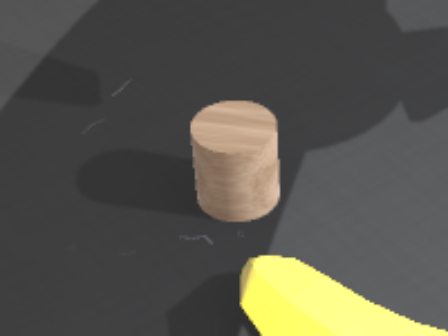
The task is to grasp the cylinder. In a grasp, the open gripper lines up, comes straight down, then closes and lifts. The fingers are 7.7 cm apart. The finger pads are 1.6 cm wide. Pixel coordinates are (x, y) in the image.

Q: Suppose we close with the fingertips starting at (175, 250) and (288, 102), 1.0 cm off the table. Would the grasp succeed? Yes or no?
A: Yes
